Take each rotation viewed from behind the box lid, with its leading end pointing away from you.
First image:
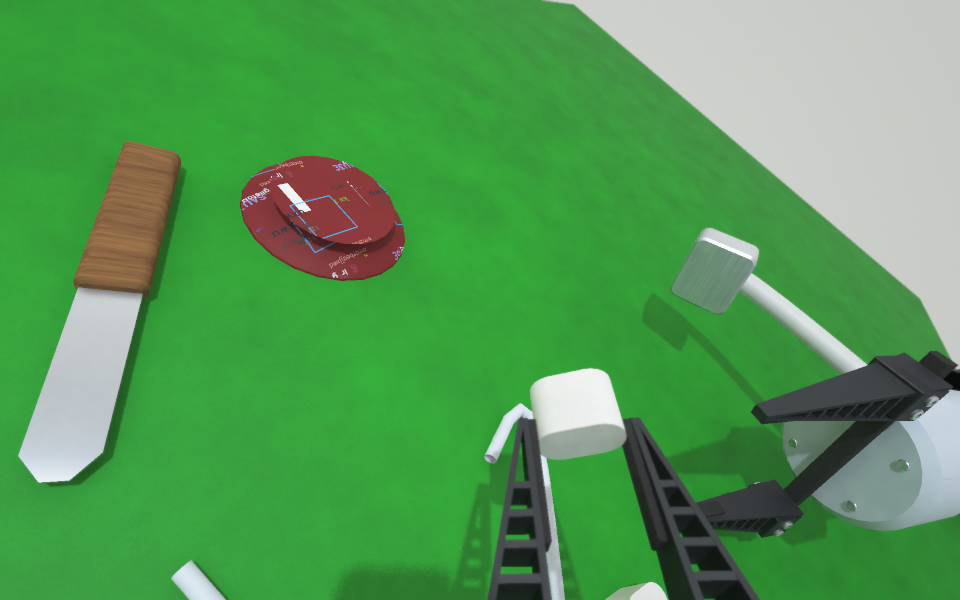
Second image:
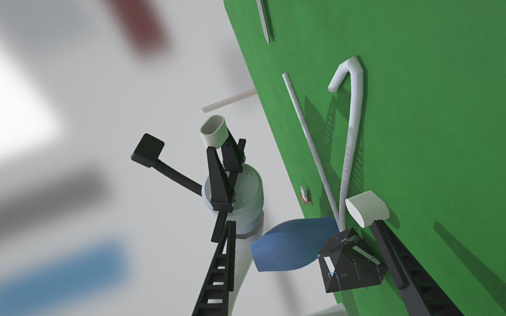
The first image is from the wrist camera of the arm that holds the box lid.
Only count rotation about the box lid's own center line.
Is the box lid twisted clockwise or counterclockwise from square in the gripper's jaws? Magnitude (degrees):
counterclockwise, 19°
